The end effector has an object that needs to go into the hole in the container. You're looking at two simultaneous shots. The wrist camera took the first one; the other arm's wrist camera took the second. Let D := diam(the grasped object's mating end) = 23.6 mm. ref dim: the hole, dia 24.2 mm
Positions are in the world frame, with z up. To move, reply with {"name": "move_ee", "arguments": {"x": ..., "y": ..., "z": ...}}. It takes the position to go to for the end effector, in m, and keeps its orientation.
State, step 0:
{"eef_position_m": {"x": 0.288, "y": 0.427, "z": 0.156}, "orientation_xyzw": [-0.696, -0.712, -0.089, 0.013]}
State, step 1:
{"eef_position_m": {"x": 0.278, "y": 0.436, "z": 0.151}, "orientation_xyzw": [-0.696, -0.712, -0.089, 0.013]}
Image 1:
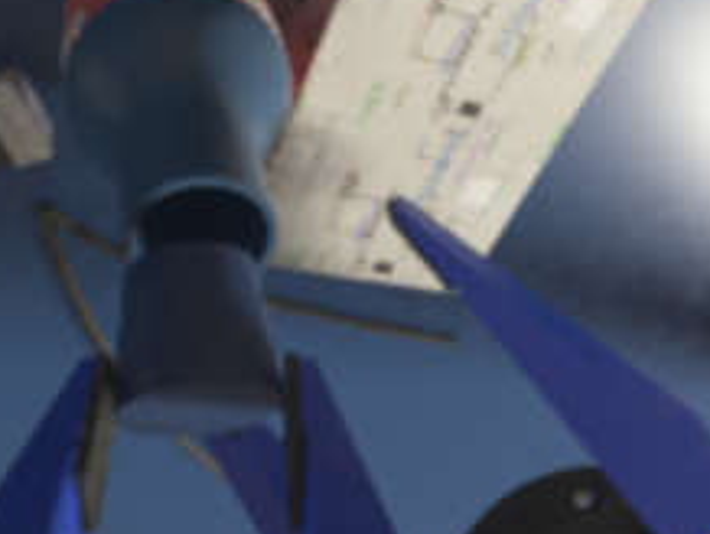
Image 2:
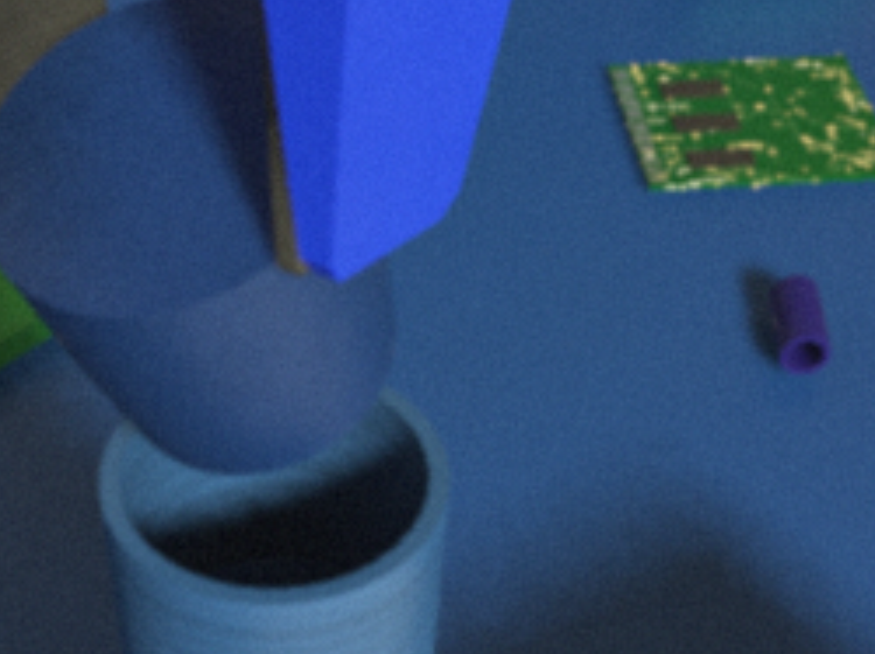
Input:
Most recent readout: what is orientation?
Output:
[-0.696, -0.712, -0.089, 0.013]
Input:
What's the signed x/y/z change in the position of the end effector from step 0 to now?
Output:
{"x": -0.010, "y": 0.009, "z": -0.005}
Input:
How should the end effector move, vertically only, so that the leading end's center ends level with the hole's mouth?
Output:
{"name": "move_ee", "arguments": {"x": 0.278, "y": 0.436, "z": 0.141}}
